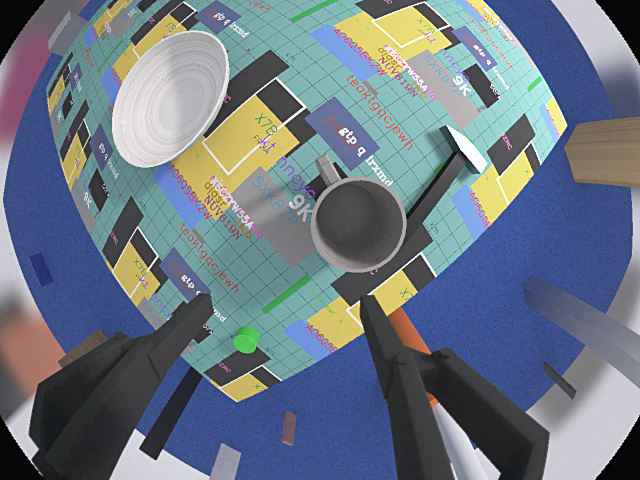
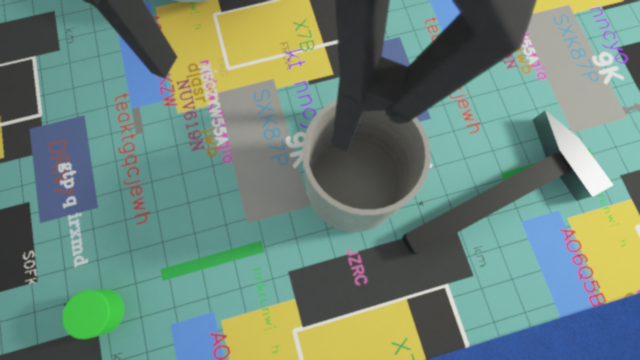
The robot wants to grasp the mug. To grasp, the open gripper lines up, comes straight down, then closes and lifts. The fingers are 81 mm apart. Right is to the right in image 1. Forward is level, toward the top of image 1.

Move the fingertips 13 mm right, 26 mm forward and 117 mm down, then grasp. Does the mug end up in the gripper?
Yes
